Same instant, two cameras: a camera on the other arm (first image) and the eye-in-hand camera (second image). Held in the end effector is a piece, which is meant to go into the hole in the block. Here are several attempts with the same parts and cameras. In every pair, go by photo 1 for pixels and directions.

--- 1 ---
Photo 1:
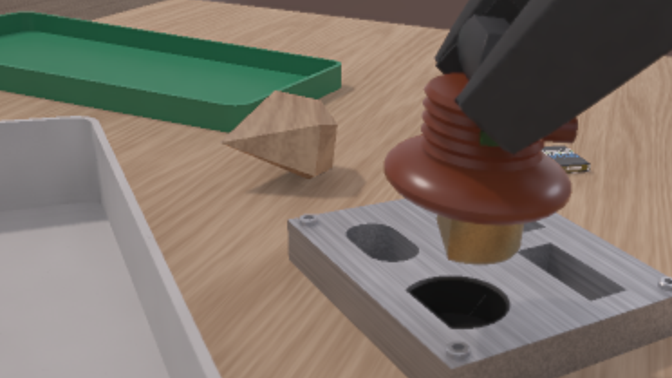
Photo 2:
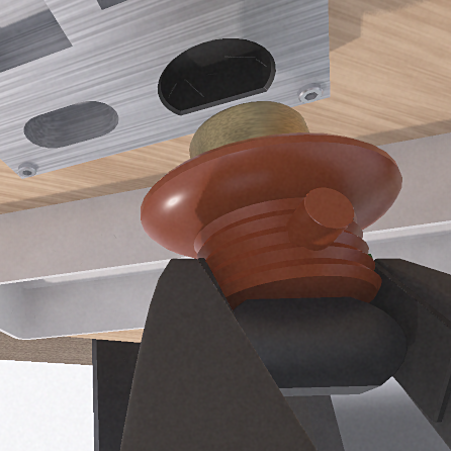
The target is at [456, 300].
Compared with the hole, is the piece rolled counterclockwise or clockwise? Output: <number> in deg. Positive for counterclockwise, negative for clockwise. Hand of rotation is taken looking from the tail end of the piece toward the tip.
-25

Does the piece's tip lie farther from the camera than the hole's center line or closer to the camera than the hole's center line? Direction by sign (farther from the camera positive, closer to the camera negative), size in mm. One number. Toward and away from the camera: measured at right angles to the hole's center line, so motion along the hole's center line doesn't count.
-3.4
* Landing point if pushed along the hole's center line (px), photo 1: [465, 307]
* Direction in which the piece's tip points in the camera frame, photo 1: [-0.13, 0.89, 0.44]

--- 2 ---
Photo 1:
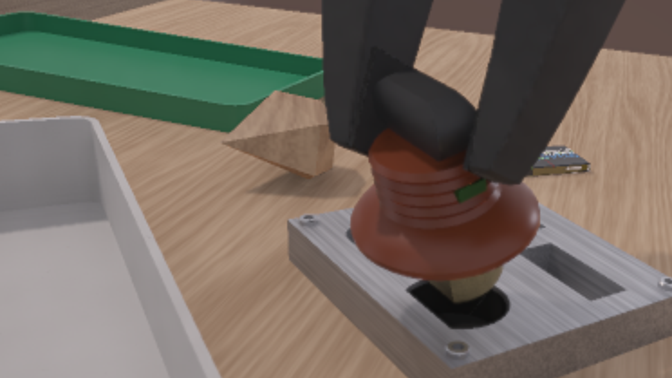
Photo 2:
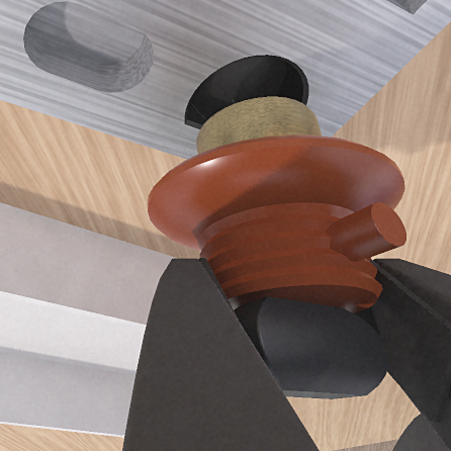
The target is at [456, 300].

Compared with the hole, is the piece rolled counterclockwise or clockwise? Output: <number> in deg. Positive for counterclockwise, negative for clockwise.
1

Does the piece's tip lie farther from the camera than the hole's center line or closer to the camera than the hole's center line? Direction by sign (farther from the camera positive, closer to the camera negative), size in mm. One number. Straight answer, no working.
0.3
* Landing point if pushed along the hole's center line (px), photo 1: [453, 300]
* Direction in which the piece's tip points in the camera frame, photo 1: [0.10, 0.79, 0.60]

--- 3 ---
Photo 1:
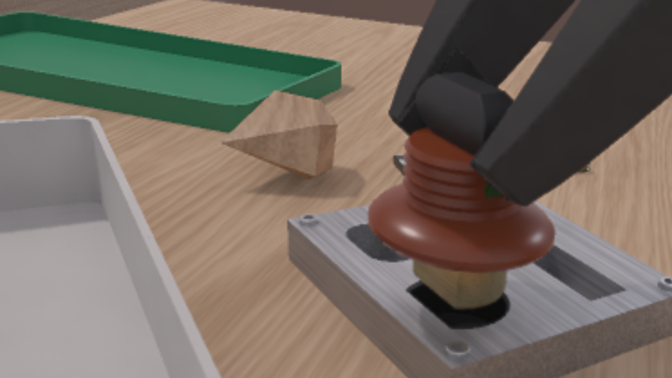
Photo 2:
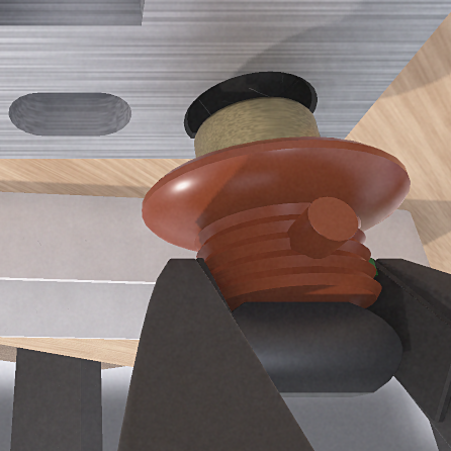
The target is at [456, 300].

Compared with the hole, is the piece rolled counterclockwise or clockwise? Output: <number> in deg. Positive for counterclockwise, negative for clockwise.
0

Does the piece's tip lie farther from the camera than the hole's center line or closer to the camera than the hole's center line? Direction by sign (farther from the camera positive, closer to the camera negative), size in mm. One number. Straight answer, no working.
0.0
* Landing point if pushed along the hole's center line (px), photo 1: [456, 300]
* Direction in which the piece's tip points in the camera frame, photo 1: [-0.09, 0.89, 0.44]

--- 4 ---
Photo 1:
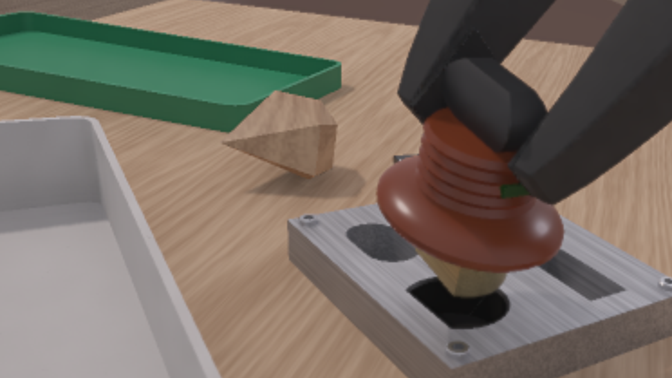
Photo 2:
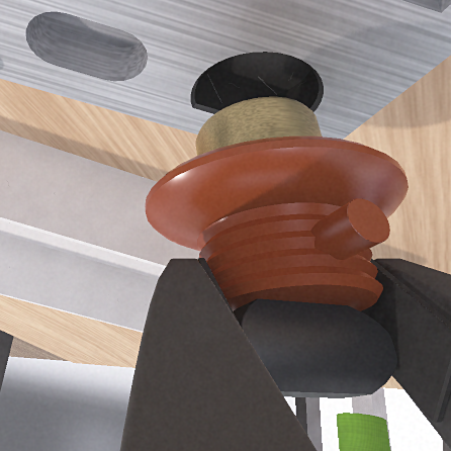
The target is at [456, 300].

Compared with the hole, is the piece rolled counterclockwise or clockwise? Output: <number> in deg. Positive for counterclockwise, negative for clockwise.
-2

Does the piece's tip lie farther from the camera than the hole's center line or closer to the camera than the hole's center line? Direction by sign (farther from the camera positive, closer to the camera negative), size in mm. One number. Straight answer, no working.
-0.2
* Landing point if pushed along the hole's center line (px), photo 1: [455, 301]
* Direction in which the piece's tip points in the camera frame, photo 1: [-0.22, 0.82, 0.54]

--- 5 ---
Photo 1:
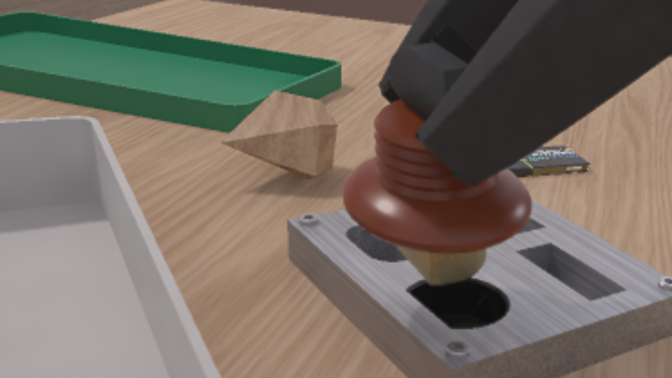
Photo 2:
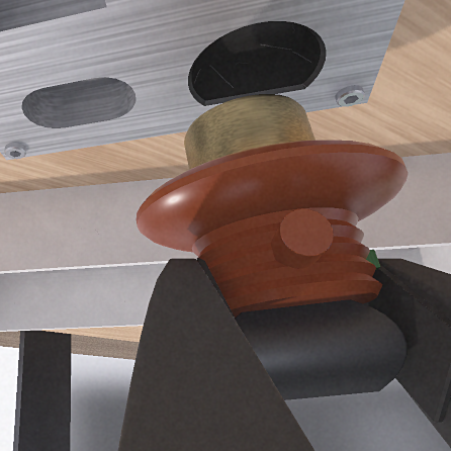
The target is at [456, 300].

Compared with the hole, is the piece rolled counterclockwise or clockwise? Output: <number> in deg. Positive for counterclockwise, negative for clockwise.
-5

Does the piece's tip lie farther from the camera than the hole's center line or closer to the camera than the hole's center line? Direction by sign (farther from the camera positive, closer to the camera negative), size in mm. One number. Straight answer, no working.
1.7
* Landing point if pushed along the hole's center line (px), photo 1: [434, 297]
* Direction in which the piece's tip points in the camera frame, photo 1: [-0.05, 0.85, 0.53]

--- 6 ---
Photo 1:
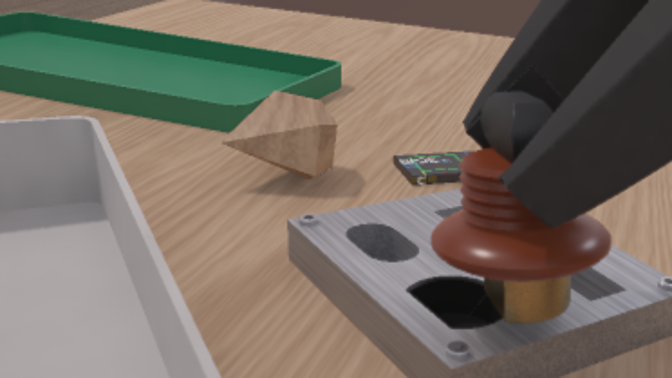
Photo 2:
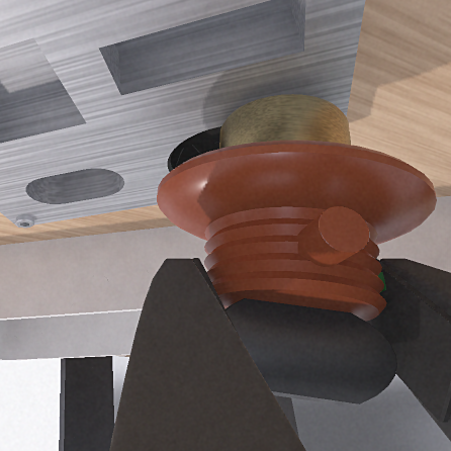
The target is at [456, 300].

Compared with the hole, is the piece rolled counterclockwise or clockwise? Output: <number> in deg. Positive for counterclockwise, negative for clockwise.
-21

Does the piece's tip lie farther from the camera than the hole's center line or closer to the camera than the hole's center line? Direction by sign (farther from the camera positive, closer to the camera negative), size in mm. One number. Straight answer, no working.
-3.0
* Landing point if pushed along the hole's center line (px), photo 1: [520, 311]
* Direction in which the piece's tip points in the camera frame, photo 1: [0.02, 0.94, 0.34]
